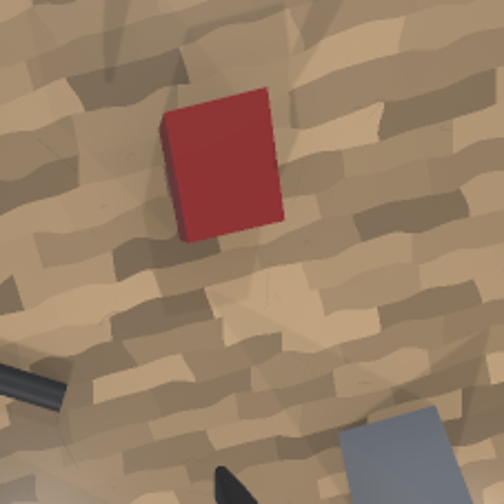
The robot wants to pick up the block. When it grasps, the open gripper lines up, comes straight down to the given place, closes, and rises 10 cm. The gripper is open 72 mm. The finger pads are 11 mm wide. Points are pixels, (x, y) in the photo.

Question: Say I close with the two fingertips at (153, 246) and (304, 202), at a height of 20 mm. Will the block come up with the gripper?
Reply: Yes
